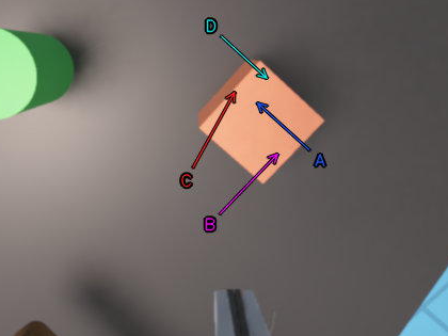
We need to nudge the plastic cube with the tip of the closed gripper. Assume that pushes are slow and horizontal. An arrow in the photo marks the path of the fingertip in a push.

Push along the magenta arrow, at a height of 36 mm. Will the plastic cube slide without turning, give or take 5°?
No
